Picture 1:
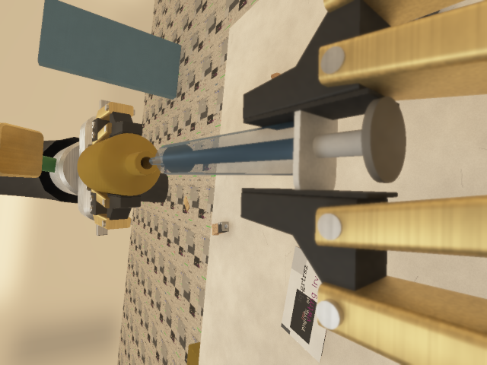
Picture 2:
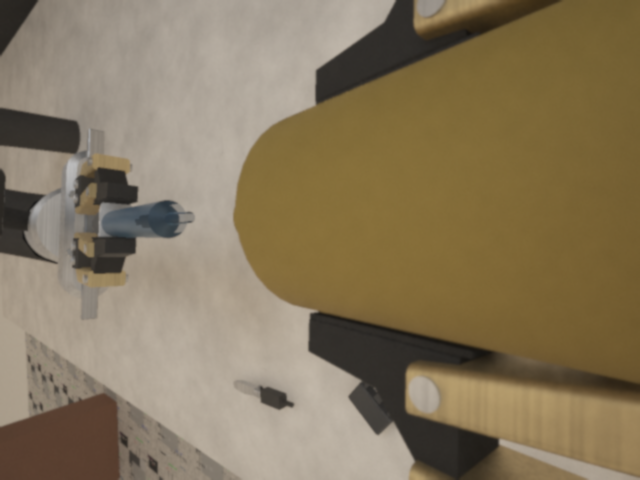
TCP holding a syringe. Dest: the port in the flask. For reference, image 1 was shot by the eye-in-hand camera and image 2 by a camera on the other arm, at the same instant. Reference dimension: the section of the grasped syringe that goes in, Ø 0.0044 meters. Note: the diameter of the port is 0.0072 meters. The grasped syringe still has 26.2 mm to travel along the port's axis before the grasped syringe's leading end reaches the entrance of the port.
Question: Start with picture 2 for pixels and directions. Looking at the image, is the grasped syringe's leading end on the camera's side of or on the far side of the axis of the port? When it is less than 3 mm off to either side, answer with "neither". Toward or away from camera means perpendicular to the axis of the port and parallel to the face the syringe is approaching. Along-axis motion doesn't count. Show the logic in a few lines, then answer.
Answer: Picture 2: tip at (189, 217), port at (256, 217)
Picture 1: tip at (152, 161), port at (146, 162)
Let g be the gap along the axis, d the offset away from picture 2's camera, and s the offset downward in picture 2
s ≈ -1.9 mm
In picture 2 it looks 19.8 mm out along the axis: 0.52 g - 0.85 d - 0.02 s = 19.8
In picture 1 it looks 2.8 mm out along the axis: 0.37 g + 0.88 d + 0.31 s = 2.8
Solving: g = 26.3 mm, d = -7.2 mm
Answer: Camera's side

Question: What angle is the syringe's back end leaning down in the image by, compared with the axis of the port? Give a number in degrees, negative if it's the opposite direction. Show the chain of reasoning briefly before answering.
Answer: Tip at (189, 217)
50 mm back along its center line: (141, 221)
If it were straight, that would be at (141, 222)
The difference has a component of 1.3 px up in the image
At about 2.47 px/mm, that's 1.3 / 2.47 = 0.5 mm
Its back end leans asin(0.5 / 50) = 1° that way, so its tip points down in the image
Answer: -1
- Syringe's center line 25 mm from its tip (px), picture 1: (177, 159)
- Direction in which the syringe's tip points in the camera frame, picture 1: [-0.65, -0.02, 0.76]
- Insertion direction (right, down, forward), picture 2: [0.66, 0.00, -0.75]
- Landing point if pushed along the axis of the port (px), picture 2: (230, 212)
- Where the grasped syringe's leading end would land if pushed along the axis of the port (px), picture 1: (133, 163)
